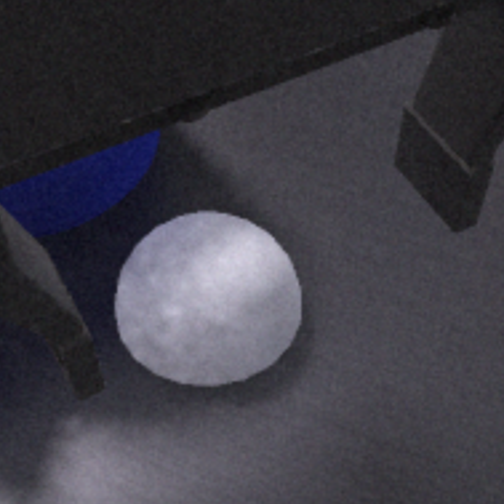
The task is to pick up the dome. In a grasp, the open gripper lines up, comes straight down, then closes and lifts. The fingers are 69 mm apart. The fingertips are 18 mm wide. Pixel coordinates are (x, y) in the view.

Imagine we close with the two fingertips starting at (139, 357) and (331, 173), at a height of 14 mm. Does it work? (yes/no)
no
